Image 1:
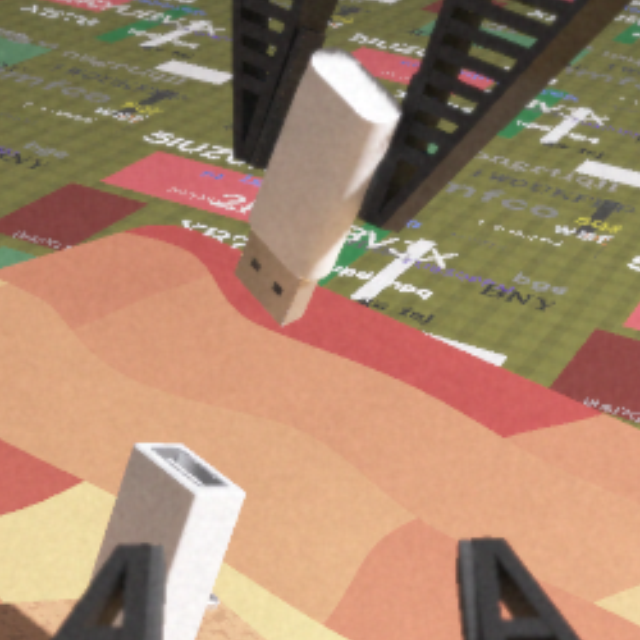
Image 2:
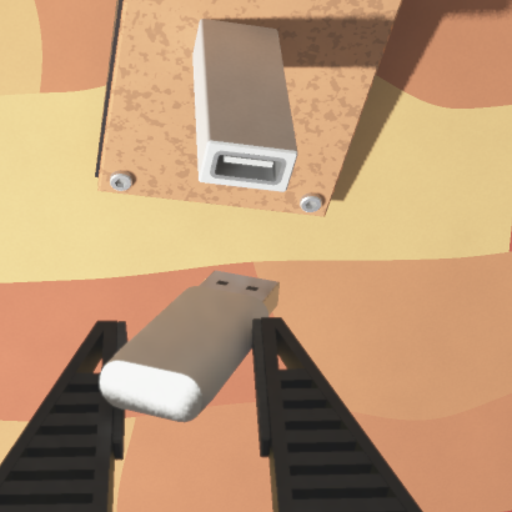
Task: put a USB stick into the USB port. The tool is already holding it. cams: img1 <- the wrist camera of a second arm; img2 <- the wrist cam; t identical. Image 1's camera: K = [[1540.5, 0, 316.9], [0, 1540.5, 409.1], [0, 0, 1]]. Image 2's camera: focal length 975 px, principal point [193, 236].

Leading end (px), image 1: [267, 295]
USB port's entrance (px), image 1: [189, 467]
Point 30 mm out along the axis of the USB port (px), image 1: [248, 293]
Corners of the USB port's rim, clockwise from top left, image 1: [154, 449], [179, 449], [225, 485], [200, 485]
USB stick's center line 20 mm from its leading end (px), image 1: [304, 207]
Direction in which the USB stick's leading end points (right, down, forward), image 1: [-0.29, 0.58, 0.76]
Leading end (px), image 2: [246, 287]
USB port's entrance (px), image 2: [248, 168]
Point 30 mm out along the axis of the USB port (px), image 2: [259, 277]
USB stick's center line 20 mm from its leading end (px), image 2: [208, 328]
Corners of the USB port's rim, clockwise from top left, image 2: [218, 154], [282, 161], [276, 181], [213, 174]
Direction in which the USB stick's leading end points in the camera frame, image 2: [0.34, -0.27, 0.90]
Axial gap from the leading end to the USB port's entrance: 30.6 mm
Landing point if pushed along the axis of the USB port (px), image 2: [235, 175]
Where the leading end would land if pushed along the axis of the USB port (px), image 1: [207, 472]
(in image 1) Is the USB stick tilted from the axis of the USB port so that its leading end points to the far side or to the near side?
Far side
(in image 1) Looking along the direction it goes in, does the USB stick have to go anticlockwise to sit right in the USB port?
No
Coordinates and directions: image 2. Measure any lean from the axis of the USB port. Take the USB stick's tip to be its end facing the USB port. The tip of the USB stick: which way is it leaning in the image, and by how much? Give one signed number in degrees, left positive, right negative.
-18°
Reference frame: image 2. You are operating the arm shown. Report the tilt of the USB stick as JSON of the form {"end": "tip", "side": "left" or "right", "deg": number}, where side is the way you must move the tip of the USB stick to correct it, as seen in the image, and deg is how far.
{"end": "tip", "side": "left", "deg": 18}
